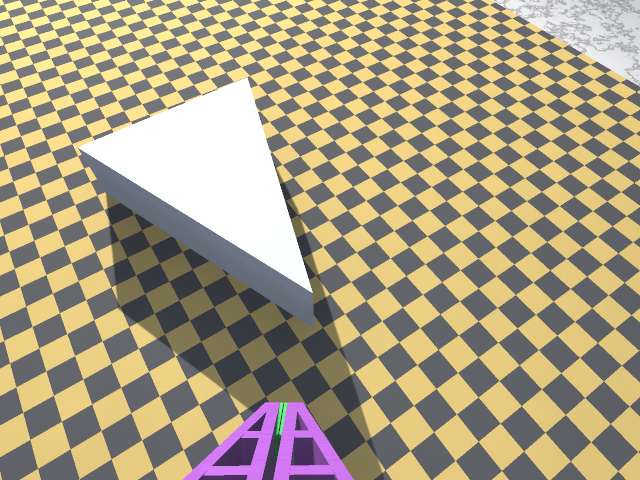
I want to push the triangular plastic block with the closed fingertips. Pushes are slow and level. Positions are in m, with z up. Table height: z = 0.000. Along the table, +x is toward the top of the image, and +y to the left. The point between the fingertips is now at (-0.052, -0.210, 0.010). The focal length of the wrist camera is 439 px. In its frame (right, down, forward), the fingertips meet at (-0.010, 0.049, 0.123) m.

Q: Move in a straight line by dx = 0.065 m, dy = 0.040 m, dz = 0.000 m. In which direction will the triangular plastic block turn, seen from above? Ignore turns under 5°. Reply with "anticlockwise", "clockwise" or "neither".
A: neither

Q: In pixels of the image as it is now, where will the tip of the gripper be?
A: (181, 228)
